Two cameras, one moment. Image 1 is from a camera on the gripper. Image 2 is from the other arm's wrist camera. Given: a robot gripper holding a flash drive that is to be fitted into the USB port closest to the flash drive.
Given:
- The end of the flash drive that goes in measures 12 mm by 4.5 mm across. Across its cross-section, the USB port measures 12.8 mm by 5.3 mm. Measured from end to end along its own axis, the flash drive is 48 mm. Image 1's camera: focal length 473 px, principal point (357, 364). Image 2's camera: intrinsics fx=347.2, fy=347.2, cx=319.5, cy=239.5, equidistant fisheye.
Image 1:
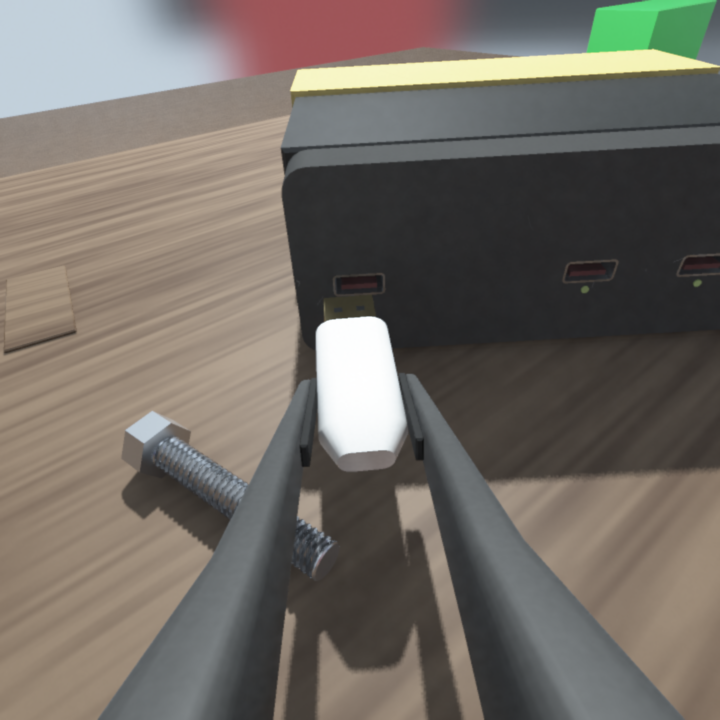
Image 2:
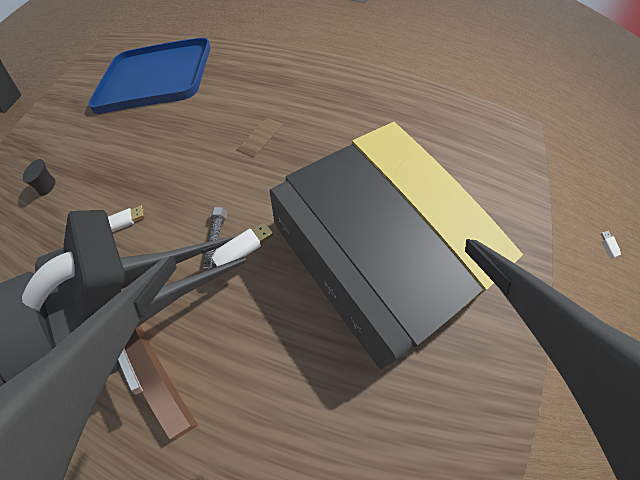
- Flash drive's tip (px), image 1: (348, 303)
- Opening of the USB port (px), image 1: (359, 284)
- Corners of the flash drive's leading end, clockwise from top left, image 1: (323, 297), (372, 293), (372, 308), (324, 312)
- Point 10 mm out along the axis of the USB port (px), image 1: (360, 305)
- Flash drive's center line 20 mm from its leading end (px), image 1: (354, 355)
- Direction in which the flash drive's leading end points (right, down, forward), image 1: [-0.08, -0.66, 0.75]
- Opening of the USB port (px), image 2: (283, 225)
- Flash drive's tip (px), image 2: (269, 228)
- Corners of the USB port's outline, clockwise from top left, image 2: (279, 217), (287, 230), (288, 233), (279, 221)
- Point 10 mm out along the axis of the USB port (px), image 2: (272, 231)
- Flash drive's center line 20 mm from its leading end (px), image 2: (246, 242)
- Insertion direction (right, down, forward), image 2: [0.83, -0.48, 0.29]
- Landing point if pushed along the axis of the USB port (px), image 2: (281, 221)
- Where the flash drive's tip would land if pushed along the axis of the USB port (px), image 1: (347, 281)
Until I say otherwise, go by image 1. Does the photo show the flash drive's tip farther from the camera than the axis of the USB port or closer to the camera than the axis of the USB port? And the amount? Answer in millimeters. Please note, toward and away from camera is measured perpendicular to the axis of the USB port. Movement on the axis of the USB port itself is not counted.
1.4 mm closer
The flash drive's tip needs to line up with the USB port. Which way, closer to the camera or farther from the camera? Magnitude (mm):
1.4 mm farther
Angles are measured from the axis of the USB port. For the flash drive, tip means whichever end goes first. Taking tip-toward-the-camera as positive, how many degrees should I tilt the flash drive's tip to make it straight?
-2 degrees
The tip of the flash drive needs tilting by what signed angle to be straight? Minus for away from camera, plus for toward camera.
-2°
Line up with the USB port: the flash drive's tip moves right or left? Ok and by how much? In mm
3.1 mm right
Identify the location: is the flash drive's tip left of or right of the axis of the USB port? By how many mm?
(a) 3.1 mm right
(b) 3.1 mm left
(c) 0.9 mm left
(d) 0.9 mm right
b
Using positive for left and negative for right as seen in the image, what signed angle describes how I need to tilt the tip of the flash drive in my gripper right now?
-2°
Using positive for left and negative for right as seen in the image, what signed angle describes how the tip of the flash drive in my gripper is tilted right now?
2°
